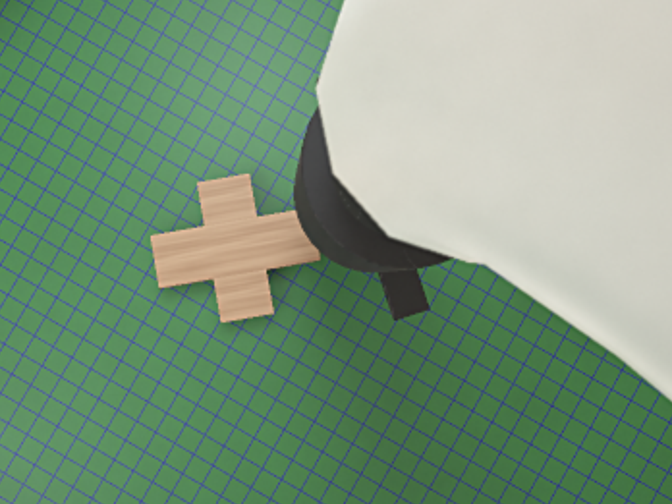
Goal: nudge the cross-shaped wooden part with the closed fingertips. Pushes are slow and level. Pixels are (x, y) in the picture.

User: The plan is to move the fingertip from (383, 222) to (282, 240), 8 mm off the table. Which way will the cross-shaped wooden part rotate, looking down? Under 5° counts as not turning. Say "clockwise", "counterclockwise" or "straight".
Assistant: straight
